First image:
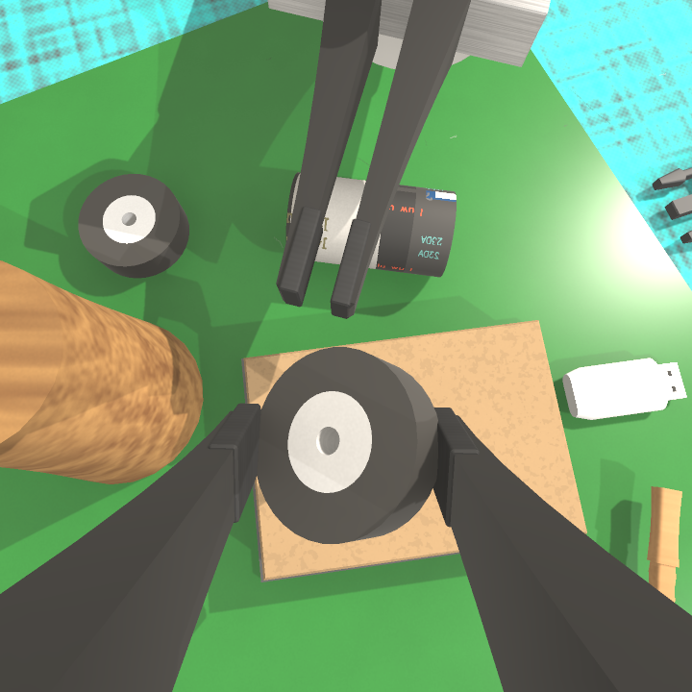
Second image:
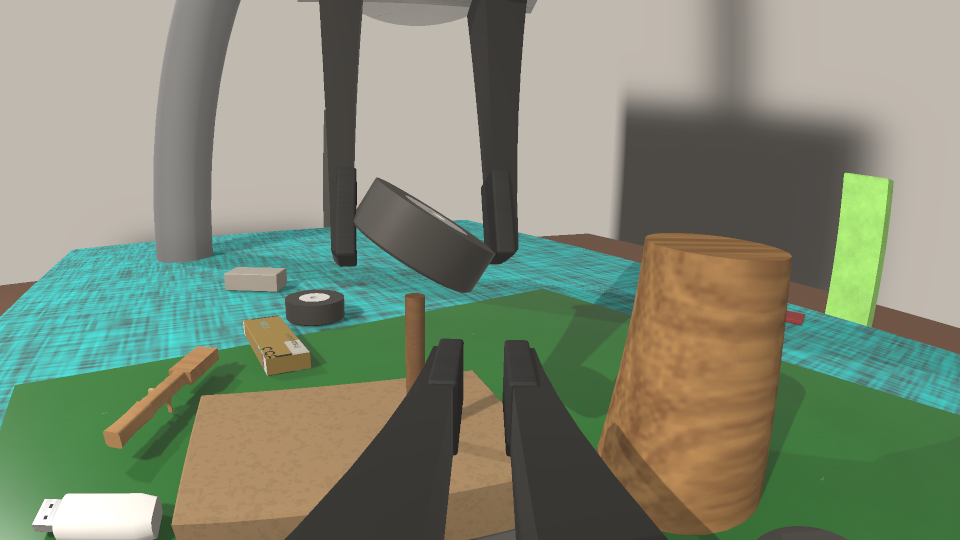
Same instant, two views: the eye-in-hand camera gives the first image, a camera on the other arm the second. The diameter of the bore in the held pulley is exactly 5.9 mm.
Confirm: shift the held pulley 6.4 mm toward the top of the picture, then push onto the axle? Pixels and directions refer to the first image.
No. Swing the held pulley's upper end 31.4° to the right and 2.4° toward the bottom of the picture, pivoting on its bottom. Then make that move, and slide it straight on.
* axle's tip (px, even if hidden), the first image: (356, 420)
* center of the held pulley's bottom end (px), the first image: (360, 445)
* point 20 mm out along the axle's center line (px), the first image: (359, 413)
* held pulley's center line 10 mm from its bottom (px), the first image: (337, 442)
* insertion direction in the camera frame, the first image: [0.00, 0.22, 0.97]
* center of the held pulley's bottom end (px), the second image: (411, 255)
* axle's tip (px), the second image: (415, 295)
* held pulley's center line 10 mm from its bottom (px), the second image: (429, 225)
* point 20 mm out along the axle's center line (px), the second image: (415, 224)
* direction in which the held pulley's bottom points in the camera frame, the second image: [-0.55, 0.83, 0.11]
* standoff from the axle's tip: 10.3 mm
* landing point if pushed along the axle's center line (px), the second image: (410, 289)
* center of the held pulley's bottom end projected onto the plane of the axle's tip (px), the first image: (358, 446)
